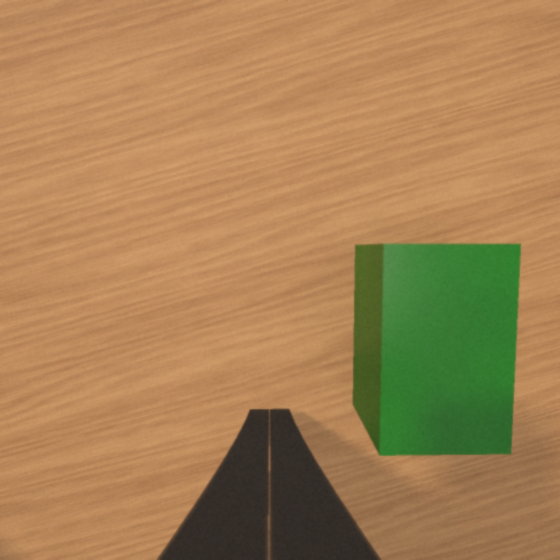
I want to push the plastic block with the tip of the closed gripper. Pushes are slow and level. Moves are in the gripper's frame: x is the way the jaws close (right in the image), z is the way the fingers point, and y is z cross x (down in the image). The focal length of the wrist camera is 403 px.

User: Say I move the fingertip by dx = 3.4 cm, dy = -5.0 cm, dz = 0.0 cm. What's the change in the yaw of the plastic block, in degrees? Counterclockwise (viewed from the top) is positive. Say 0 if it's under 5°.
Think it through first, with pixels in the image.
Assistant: The push goes from (269, 415) to (370, 275).
In the image, it goes mostly up.
The center of mass is at (423, 336). Projected to the push's height, it's at (413, 331).
The push's line passes left of the center of mass.
Pushing up, left of the center of mass, turns it clockwise.
Answer: -19
